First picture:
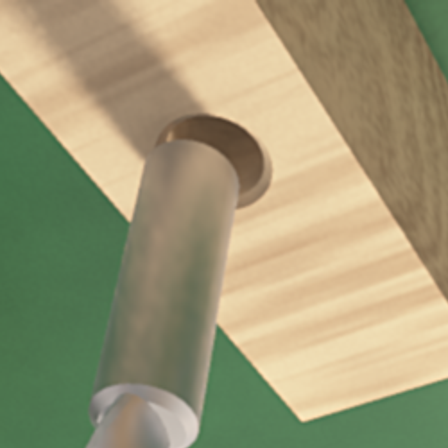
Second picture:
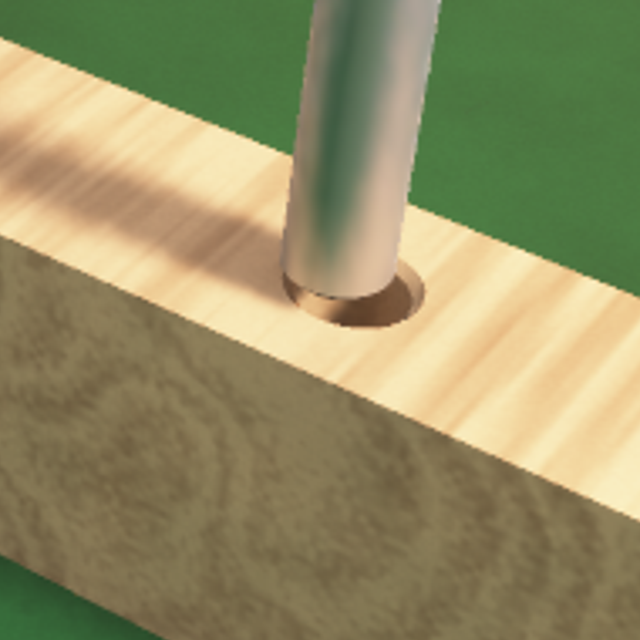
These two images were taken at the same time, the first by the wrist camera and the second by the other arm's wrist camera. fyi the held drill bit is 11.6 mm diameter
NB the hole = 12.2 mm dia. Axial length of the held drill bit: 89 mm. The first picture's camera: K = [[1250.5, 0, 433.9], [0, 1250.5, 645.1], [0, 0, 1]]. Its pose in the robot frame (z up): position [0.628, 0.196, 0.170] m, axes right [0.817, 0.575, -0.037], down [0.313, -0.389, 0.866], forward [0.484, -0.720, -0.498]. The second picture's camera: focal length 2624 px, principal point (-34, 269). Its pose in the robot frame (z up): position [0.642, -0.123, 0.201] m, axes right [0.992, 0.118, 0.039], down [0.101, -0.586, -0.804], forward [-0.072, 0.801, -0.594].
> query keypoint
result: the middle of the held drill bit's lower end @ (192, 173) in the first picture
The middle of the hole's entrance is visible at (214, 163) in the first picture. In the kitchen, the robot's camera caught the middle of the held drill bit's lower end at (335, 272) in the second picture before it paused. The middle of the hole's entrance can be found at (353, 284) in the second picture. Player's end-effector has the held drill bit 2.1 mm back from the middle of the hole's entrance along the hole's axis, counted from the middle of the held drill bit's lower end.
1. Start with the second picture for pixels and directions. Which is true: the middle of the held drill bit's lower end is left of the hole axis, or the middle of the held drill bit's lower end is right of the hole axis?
left
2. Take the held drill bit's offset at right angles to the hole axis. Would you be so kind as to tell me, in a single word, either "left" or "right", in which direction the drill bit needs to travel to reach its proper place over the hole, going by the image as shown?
right
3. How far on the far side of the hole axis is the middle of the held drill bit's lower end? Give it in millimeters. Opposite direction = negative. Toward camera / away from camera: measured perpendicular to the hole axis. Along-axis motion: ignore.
-1.3
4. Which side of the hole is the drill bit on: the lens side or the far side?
the lens side
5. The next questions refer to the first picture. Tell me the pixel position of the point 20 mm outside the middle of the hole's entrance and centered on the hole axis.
(192, 281)
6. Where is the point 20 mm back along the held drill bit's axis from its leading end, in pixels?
(169, 292)
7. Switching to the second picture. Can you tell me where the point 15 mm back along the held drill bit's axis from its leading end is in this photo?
(354, 148)
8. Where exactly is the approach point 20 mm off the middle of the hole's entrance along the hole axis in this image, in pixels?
(379, 119)
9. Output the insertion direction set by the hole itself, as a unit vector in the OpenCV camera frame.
[-0.04, 0.80, 0.59]
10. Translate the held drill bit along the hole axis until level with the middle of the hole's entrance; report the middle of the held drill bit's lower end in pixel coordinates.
(333, 289)
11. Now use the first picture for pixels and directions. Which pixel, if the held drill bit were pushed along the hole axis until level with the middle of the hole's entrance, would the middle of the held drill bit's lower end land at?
(194, 161)
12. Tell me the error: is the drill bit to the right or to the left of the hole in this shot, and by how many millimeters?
To the left, 2.3 millimeters
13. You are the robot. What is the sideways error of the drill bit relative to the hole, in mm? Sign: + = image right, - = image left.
-2.3 mm
